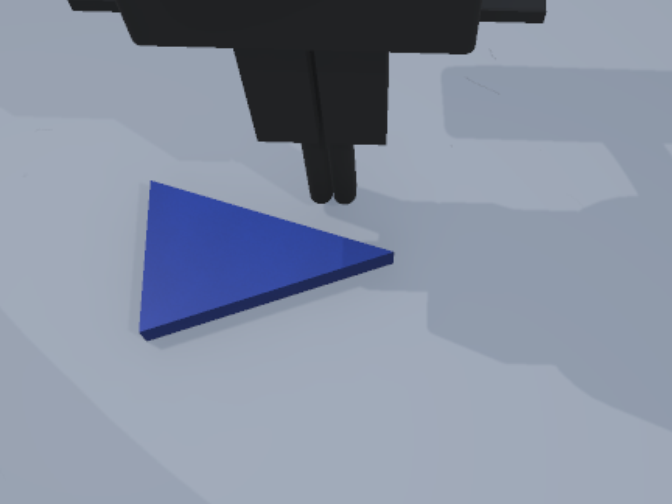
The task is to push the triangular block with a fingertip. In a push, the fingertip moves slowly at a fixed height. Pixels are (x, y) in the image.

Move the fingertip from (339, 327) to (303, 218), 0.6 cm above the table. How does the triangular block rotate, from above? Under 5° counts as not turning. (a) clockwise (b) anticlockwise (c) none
b
